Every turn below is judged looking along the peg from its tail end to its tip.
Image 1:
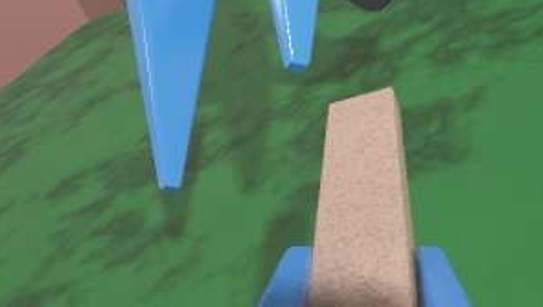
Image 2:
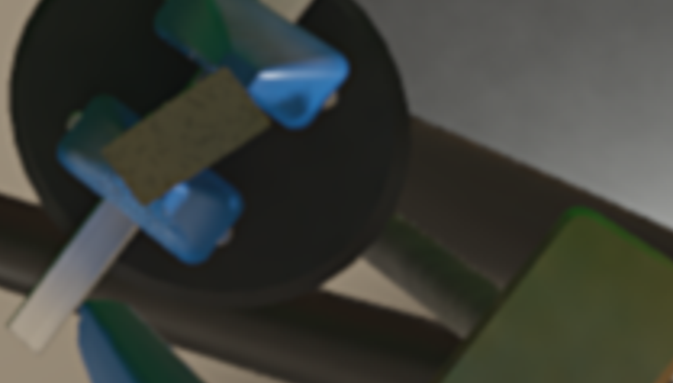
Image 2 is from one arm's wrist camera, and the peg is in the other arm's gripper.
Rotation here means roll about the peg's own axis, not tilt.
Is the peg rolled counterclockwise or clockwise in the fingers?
Counterclockwise
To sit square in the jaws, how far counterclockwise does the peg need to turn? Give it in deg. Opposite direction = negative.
-17
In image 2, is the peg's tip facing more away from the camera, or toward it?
Toward
